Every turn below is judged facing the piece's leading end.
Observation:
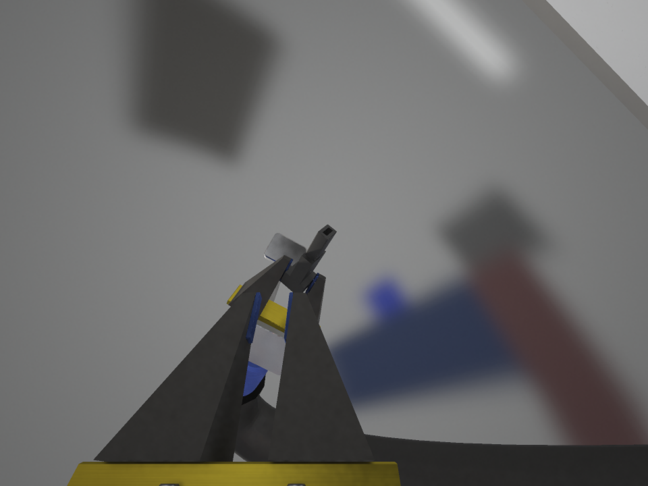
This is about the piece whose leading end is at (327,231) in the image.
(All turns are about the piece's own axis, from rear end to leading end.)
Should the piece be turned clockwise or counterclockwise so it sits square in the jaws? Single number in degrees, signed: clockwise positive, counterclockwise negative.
-16.4
